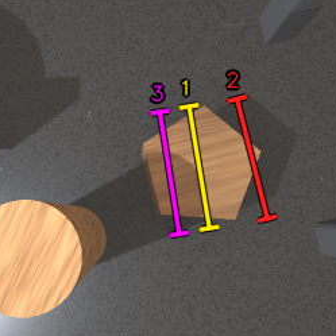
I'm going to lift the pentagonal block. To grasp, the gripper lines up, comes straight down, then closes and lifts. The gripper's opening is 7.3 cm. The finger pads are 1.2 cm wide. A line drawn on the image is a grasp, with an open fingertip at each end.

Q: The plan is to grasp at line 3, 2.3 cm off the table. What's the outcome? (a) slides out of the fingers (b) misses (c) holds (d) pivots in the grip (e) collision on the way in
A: c
